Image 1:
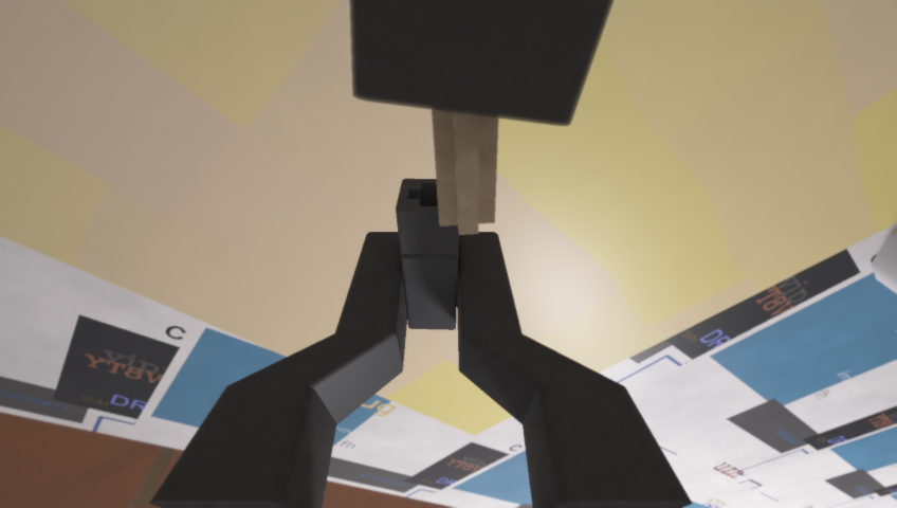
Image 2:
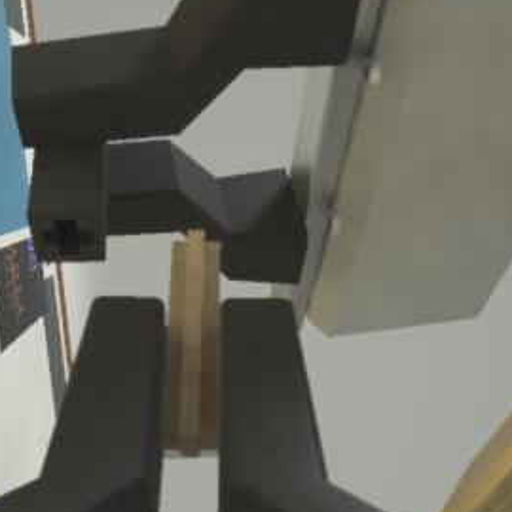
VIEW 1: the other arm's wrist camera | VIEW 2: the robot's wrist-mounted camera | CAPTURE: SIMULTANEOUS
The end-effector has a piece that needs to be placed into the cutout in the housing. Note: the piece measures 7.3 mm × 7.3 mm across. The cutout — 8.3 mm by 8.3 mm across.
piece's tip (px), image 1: (466, 219)
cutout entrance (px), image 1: (429, 194)
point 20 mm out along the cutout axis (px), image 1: (425, 83)
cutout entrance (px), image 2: (67, 238)
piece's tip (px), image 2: (196, 246)
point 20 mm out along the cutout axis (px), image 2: (61, 334)
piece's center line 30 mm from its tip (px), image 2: (190, 423)
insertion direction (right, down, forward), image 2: [-0.08, -0.82, 0.57]
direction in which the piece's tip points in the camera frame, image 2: [0.01, -0.85, 0.53]
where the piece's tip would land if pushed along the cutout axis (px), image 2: (192, 206)
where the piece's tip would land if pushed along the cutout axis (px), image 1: (464, 268)
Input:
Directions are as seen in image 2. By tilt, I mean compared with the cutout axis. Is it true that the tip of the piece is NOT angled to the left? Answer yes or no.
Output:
yes
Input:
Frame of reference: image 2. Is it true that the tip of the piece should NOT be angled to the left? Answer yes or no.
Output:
no
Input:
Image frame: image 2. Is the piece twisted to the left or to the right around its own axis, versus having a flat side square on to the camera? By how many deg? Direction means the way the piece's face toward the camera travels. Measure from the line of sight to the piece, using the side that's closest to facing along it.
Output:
left, 3°
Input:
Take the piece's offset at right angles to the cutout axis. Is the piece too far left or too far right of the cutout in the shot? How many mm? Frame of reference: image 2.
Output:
Right, 20.4 mm
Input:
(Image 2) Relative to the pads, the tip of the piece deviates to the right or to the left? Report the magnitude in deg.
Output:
0°
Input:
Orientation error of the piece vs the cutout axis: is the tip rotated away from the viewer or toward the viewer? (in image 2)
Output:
toward
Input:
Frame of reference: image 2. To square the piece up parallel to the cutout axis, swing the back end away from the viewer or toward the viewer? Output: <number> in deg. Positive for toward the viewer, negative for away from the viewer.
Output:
3
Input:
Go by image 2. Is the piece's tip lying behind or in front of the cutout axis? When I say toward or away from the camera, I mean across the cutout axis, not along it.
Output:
in front
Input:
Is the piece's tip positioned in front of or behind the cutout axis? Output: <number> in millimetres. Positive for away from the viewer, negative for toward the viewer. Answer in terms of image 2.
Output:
-7.2
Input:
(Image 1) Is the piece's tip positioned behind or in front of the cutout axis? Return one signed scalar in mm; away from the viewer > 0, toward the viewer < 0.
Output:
-20.8
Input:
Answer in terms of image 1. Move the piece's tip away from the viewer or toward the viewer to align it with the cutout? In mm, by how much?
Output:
away, 20.8 mm
